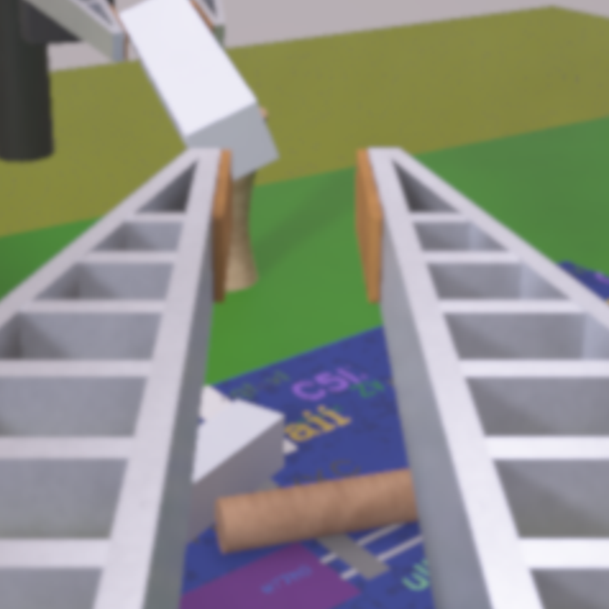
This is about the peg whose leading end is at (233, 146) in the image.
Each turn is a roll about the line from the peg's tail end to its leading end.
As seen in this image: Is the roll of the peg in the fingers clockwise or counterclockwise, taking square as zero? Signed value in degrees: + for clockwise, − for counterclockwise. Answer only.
-24
